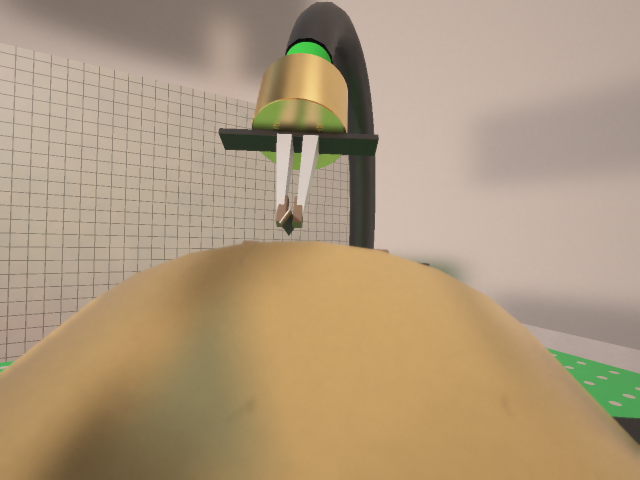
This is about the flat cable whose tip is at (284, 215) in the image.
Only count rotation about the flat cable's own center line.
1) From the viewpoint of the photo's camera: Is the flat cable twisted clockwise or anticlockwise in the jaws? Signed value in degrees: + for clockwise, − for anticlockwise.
+32
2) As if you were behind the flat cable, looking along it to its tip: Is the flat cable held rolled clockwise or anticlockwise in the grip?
Anticlockwise
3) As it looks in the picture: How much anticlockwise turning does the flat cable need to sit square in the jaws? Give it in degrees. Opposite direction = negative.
+32
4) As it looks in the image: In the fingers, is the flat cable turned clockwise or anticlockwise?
Clockwise
